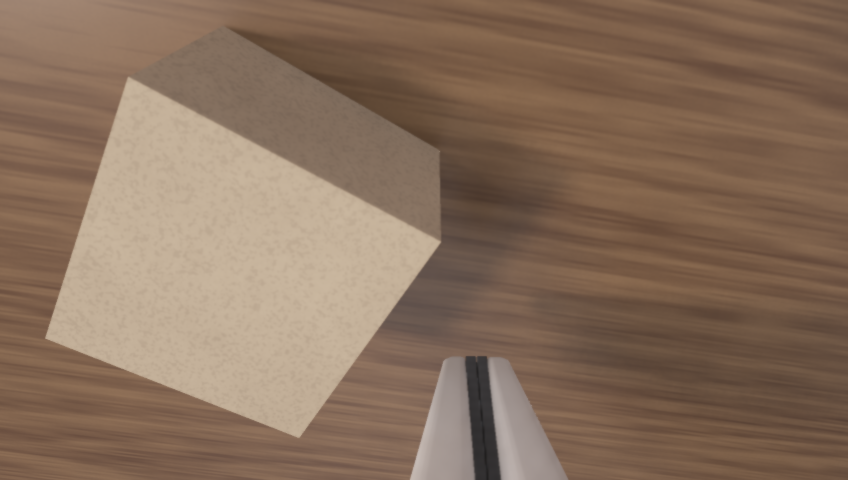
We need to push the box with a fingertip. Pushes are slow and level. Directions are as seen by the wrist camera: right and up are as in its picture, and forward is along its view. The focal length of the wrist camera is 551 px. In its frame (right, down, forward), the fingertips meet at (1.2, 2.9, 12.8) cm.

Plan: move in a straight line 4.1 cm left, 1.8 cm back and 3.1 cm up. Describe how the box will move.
It slides, and turns counterclockwise by about 20° (seen from above).

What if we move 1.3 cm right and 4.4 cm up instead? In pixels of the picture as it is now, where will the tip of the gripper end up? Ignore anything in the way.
(532, 175)

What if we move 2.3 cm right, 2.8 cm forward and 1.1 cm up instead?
(546, 304)

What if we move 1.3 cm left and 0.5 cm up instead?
(421, 342)
